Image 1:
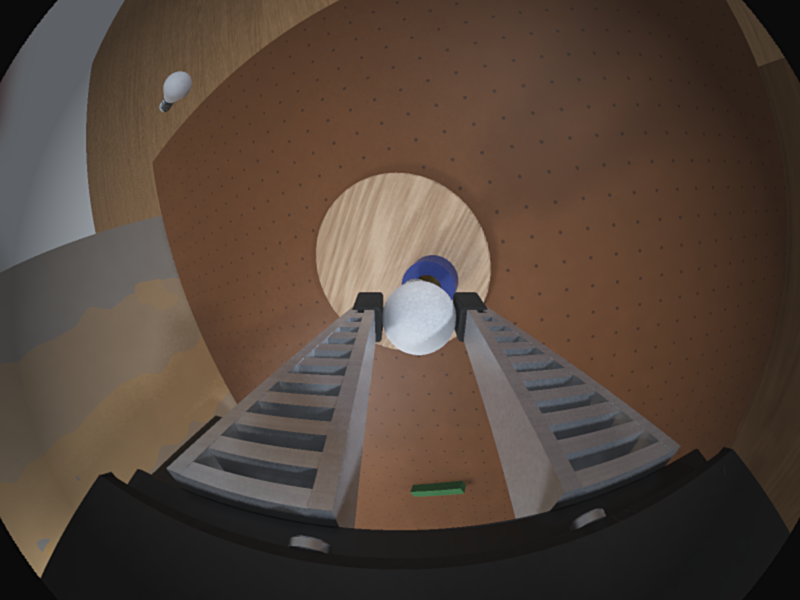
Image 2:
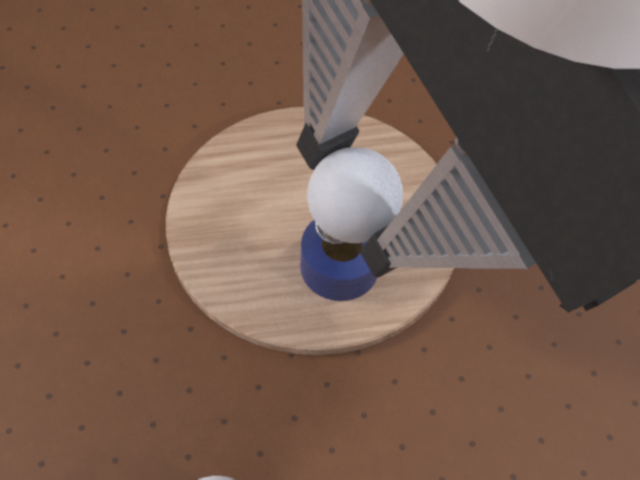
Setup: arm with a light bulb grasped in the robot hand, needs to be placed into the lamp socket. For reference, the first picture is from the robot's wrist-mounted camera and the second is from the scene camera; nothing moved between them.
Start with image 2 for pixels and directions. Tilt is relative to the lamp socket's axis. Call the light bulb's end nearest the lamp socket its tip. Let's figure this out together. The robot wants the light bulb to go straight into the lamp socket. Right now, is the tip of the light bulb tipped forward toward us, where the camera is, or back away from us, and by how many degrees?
Back away from us, 15 degrees.
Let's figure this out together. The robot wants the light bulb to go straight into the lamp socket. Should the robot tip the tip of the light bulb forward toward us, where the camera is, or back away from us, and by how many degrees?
Forward toward us, 15 degrees.
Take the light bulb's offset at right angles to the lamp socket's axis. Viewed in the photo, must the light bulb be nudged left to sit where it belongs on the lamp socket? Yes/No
No
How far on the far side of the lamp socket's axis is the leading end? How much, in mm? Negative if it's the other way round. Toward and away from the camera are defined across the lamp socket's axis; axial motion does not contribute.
3.5
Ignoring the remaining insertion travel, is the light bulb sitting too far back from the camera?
Yes.
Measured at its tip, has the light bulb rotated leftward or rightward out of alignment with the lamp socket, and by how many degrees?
Leftward, 11°
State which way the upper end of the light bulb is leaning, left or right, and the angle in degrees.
Right, 11 degrees
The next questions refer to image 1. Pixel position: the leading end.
[415, 290]
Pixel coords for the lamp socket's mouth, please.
[427, 287]
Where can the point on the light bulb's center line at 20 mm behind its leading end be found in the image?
[417, 309]
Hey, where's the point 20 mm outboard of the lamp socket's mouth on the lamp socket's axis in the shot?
[416, 304]
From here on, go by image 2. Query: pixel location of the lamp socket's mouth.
[342, 244]
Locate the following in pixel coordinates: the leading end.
[333, 225]
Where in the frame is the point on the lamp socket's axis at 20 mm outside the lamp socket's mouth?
[346, 206]
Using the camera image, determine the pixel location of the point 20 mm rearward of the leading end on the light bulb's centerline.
[349, 204]
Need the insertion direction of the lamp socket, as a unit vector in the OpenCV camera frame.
[-0.04, 0.55, 0.84]
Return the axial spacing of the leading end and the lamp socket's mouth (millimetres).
4.6
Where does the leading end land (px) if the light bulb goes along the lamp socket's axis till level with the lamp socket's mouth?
[333, 234]
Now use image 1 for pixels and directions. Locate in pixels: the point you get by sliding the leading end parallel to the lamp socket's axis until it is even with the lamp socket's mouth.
[417, 287]
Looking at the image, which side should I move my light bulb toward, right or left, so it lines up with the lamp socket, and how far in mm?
Right, 4.6 mm
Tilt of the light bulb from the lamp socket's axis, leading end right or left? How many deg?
18° left
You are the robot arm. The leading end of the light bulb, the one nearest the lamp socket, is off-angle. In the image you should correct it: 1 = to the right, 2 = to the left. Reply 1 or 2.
1
